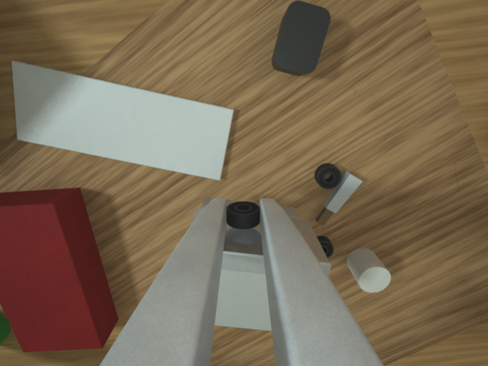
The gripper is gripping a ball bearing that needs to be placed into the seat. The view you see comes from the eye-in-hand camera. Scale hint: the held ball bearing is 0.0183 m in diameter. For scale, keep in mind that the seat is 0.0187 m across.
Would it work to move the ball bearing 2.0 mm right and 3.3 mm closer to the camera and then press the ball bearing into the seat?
No. Tilt the ball bearing's back end 8° right, pivoting on its leading end. Then make that move, and guide it straight in.
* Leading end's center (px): (243, 221)
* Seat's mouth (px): (244, 234)
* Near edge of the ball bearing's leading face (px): (241, 229)
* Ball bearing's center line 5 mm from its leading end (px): (243, 212)
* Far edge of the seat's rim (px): (245, 226)
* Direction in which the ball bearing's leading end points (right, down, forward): [0.00, 0.95, 0.33]
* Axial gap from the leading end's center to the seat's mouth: 6.4 mm
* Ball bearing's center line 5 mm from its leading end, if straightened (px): (244, 212)
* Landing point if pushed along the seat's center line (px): (241, 231)
